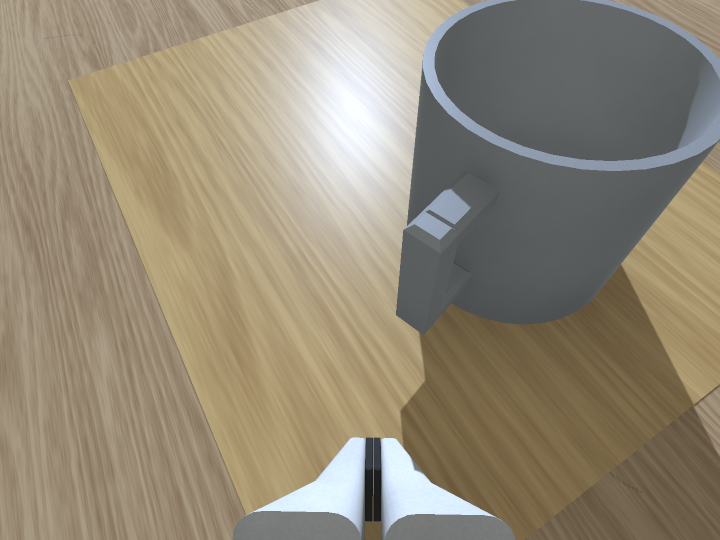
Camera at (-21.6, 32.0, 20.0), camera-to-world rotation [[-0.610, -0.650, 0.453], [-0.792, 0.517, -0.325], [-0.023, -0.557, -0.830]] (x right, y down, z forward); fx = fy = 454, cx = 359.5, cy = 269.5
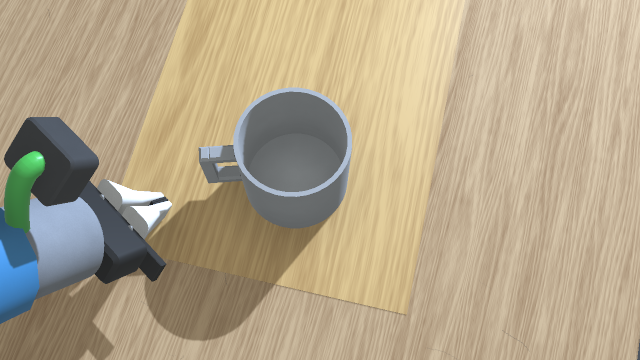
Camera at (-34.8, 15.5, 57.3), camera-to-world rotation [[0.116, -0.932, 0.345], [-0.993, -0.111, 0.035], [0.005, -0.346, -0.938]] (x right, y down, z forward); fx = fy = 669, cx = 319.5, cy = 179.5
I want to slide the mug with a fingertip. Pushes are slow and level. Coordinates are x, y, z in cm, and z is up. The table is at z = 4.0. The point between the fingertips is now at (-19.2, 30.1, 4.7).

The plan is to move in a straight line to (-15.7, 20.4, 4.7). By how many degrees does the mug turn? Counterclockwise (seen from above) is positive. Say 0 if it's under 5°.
0
